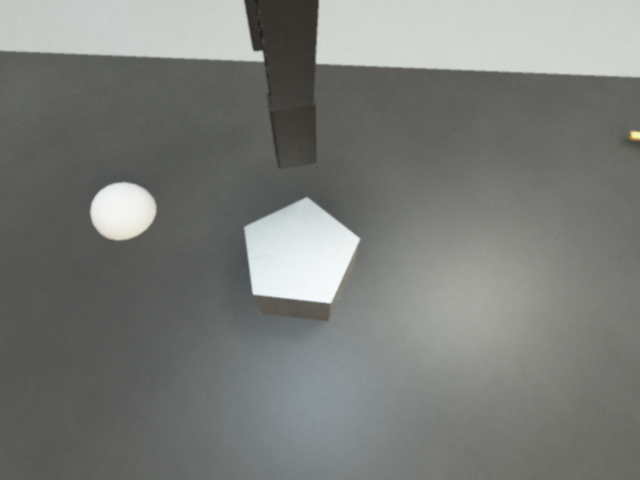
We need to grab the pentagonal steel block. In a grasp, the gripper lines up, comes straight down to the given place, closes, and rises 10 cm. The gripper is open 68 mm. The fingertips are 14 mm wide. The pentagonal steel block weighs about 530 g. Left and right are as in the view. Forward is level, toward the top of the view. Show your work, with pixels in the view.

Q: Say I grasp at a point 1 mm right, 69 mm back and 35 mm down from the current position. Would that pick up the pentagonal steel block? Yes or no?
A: Open fingertips: (271, 198) and (295, 322)
Their height above the table: 26 mm
Way in: clear.
The fingers overlap it by 6 mm from their tips.
Width at the pads: 49 mm
Once gripped, the pads press on it about 20° from head-on.
Weight: about 530 g
Center of mass: (300, 263), 8 mm horizontally from the middle of where it's gripped
The pads can hold that.
Answer: Yes
